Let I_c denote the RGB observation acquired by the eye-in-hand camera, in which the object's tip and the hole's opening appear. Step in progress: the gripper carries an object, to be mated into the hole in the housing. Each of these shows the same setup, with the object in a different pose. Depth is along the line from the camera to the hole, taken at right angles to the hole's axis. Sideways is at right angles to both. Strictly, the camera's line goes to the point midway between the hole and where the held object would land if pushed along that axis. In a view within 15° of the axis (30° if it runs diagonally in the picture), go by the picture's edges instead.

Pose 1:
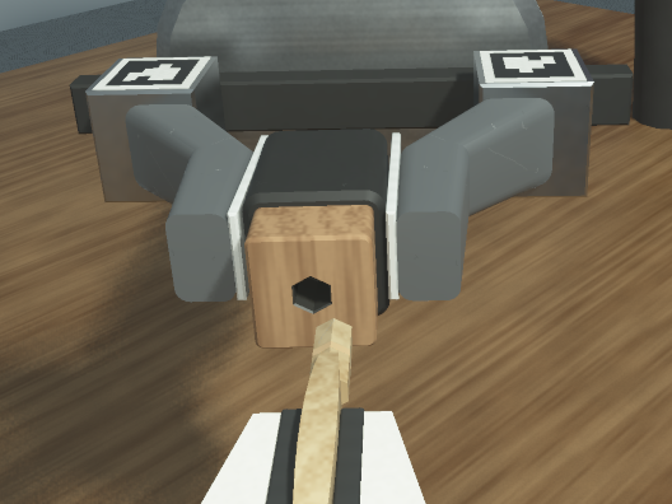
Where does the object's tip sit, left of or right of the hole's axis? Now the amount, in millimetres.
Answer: 3.0 mm right
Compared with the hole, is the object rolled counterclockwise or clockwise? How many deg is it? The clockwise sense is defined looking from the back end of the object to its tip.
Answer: 0°
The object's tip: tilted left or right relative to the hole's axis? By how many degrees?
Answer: 0°
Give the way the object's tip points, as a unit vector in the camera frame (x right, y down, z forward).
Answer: [0.01, -0.38, 0.92]

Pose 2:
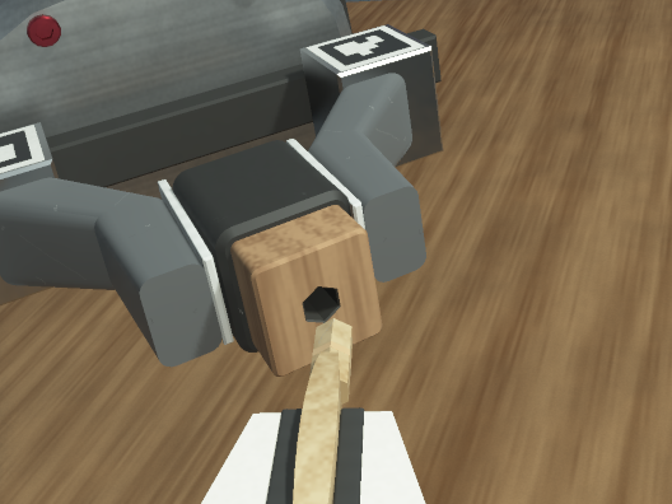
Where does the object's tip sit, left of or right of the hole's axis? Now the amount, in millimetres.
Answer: 1.0 mm left
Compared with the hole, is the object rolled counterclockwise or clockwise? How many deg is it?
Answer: 6° clockwise
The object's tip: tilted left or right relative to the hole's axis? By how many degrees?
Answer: 25° right
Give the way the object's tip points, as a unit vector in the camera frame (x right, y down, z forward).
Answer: [0.01, -0.38, 0.92]

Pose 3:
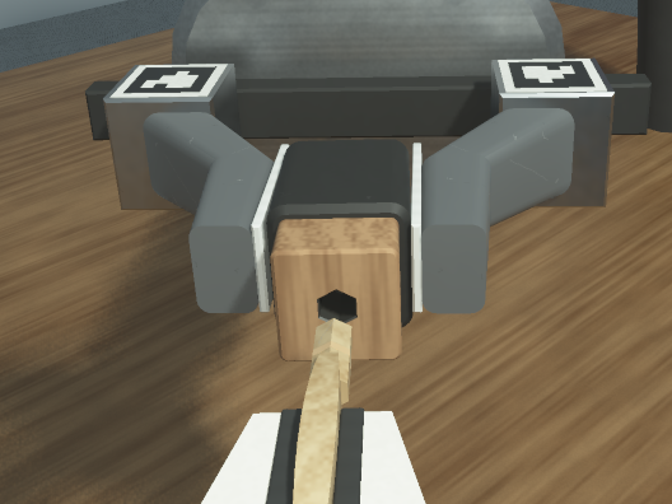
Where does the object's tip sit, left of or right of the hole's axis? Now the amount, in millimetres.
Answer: 0.0 mm
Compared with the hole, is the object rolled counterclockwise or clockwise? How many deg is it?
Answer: 0°
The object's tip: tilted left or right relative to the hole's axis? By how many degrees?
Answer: 0°
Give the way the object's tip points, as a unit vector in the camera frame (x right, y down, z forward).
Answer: [0.01, -0.38, 0.92]

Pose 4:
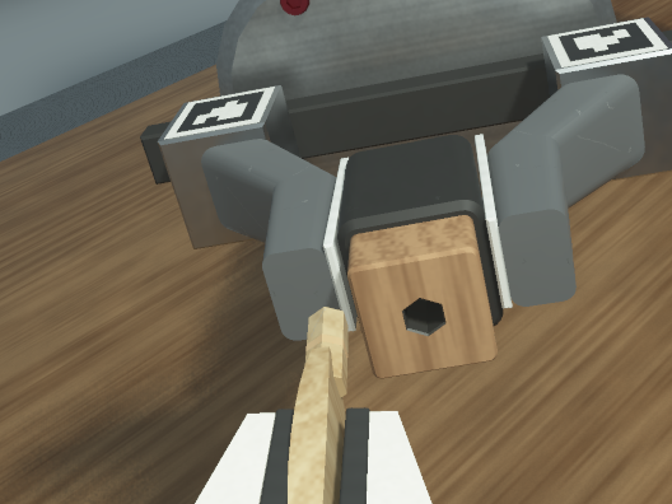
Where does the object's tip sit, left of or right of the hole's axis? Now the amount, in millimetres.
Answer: 10.1 mm left
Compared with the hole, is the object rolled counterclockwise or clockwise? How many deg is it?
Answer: 0°
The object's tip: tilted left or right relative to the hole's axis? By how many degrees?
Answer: 2° left
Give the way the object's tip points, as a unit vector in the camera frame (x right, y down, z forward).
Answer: [-0.02, -0.51, 0.86]

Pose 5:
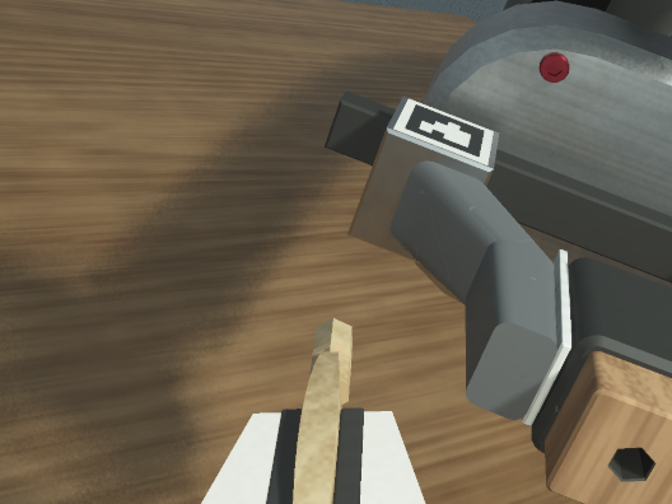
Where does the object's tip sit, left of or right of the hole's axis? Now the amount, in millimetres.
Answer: 32.3 mm left
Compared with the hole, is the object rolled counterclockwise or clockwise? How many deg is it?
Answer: 20° counterclockwise
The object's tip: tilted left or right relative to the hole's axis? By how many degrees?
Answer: 8° left
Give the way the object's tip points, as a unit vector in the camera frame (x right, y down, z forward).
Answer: [0.01, -0.38, 0.92]

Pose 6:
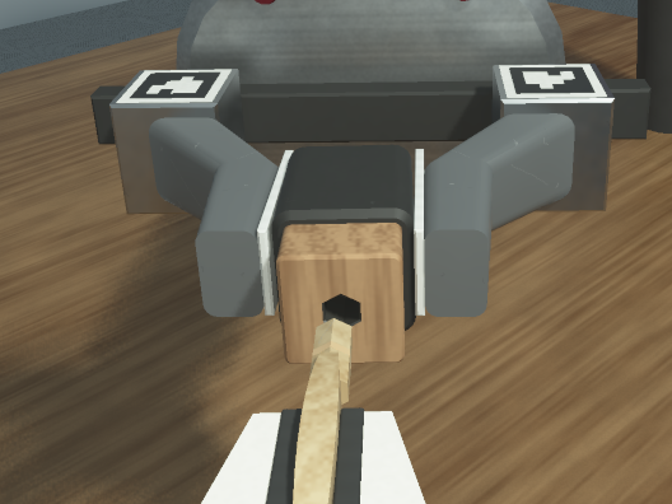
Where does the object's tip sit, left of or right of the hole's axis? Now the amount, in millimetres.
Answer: 0.5 mm left
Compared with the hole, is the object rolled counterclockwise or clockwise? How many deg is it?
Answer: 0°
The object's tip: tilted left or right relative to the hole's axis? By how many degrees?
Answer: 0°
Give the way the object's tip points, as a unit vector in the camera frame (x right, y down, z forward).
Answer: [0.01, -0.38, 0.92]

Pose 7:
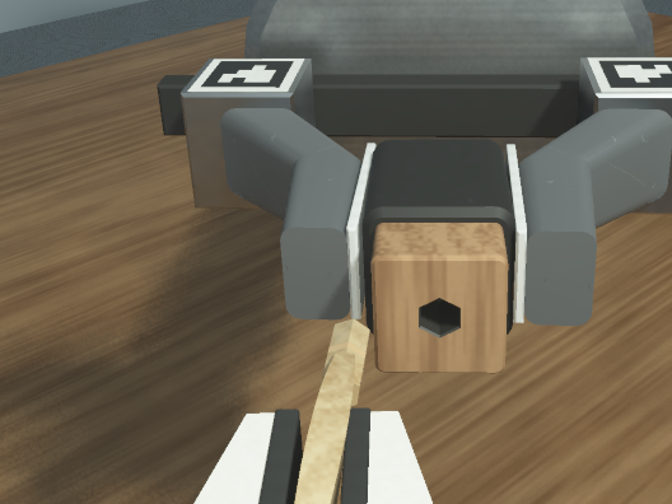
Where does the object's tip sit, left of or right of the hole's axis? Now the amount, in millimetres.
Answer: 9.2 mm left
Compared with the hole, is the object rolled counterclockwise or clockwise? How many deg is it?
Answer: 9° clockwise
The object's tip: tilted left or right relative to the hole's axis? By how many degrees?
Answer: 3° right
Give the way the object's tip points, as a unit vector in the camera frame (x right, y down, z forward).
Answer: [0.10, -0.38, 0.92]

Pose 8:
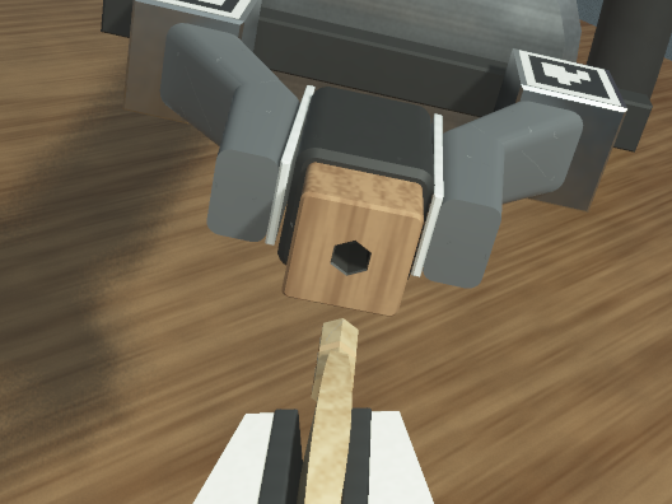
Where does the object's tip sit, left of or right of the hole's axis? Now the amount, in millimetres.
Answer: 0.4 mm left
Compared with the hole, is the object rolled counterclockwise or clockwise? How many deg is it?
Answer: 1° counterclockwise
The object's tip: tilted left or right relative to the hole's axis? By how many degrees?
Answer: 1° right
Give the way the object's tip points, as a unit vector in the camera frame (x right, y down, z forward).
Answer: [0.03, -0.39, 0.92]
